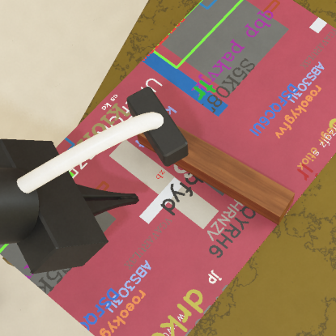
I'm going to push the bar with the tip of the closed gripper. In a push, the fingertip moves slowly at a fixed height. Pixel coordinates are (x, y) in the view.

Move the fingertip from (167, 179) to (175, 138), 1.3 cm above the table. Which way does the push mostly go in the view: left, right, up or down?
up

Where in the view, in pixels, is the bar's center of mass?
(214, 167)

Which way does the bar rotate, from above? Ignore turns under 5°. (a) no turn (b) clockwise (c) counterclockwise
b
